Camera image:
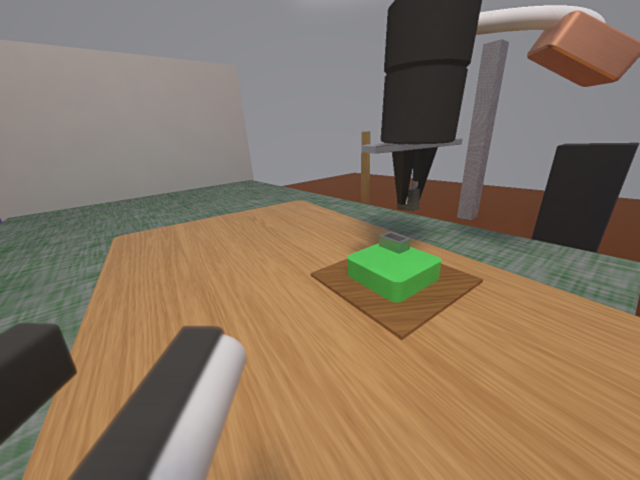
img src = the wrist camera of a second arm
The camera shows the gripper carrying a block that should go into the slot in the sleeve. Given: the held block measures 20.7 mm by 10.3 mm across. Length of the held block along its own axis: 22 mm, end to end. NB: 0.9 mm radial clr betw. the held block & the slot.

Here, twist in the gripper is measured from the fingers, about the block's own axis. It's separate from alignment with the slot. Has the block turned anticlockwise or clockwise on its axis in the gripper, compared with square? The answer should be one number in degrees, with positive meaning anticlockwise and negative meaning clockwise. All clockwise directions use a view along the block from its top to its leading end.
5
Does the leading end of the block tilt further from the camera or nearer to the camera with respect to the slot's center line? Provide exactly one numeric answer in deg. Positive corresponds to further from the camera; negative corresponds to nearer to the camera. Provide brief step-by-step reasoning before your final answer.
If it were straight, the block would be seen about 74° from end-on
It's seen about 77° from end-on
Its top leans 77 - 74 = 3° further from the camera, so its leading end points nearer to the camera
So: -3
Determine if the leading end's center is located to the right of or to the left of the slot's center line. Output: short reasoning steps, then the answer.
Leading end at (408, 209), slot at (394, 237)
Gap along the axis ≈ 27.3 mm
Pushed straight in, it lands at (406, 232)
Its miss has a component of 11.2 px to the right
Scale that way ≈ 0.95 px/mm
Offset = 11.2 / 0.95 = 11.8 mm
So: Right
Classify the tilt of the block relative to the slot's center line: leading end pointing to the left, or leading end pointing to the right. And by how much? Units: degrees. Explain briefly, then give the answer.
Leading end at (408, 209)
10 mm back along its center line: (408, 200)
If it were straight, that would be at (408, 200)
The difference has a component of 0.7 px to the left
At about 0.99 px/mm, that's 0.7 / 0.99 = 0.7 mm
Its top leans asin(0.7 / 10) = 4° that way, so its leading end points to the right
So: Right, 4 degrees
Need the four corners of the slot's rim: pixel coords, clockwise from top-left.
(382, 235), (390, 232), (407, 238), (399, 241)
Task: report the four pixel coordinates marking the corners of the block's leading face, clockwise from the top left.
(397, 209), (403, 207), (419, 209), (413, 211)
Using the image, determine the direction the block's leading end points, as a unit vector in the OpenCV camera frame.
[0.11, 0.95, 0.31]
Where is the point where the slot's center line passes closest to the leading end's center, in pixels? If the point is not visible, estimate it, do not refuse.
(396, 212)
